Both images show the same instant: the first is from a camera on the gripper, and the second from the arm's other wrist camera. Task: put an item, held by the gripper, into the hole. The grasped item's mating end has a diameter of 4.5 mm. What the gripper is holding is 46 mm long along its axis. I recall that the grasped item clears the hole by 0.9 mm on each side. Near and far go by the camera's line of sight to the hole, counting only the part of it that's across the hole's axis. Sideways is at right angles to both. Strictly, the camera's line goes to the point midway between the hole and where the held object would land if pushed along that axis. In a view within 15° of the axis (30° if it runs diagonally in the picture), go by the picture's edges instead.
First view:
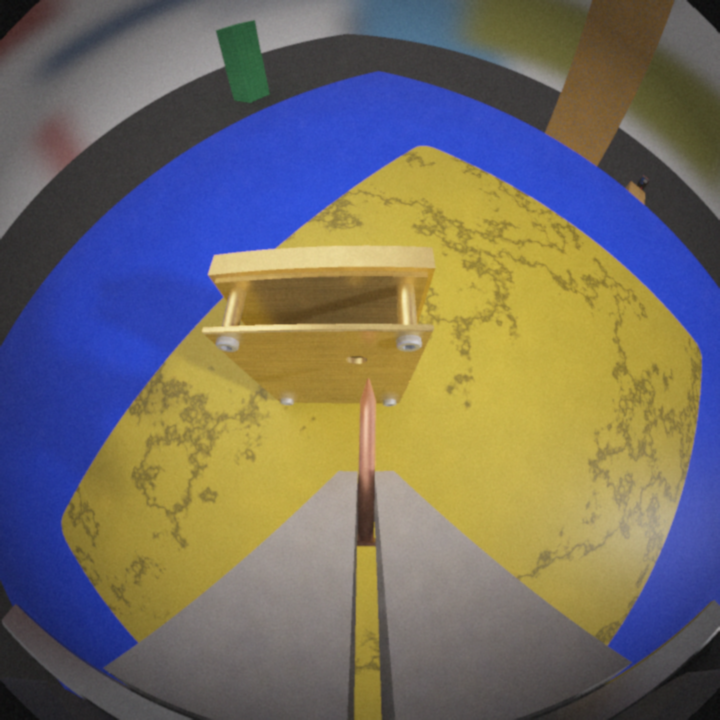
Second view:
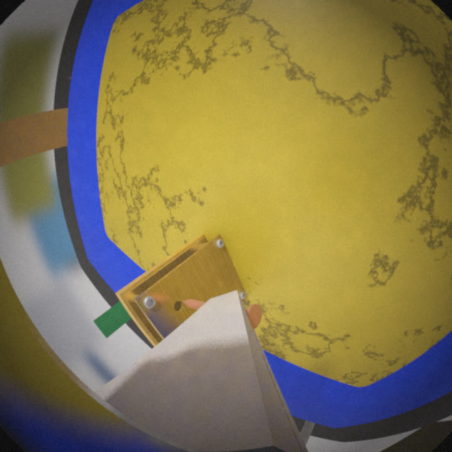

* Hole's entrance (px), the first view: (356, 359)
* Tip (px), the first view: (368, 378)
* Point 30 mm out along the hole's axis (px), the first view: (355, 463)
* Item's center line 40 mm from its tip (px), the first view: (365, 520)
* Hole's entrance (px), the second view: (178, 306)
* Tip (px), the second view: (183, 301)
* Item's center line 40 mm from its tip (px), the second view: (241, 314)
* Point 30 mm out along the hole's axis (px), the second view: (217, 313)
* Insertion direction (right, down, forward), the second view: [-0.78, 0.19, 0.59]
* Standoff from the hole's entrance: 5 mm
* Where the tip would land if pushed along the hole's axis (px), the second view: (177, 300)
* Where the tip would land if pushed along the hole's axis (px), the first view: (368, 361)

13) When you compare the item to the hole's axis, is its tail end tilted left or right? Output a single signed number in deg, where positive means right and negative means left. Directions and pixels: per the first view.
-1

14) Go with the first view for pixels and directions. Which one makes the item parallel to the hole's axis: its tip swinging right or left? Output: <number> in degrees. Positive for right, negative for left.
-1

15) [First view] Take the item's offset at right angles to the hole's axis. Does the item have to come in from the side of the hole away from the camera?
Yes

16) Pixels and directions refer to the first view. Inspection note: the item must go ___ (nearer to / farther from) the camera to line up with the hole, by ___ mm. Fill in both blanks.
Nearer to, 1 mm

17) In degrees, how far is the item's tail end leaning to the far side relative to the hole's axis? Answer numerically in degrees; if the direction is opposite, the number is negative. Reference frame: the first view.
-4

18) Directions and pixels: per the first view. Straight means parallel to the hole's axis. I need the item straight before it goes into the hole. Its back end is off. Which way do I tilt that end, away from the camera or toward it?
Away from the camera.

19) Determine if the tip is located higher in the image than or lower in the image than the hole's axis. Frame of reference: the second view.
Higher

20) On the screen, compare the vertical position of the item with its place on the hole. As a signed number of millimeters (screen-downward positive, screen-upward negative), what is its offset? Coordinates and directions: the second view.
-3 mm
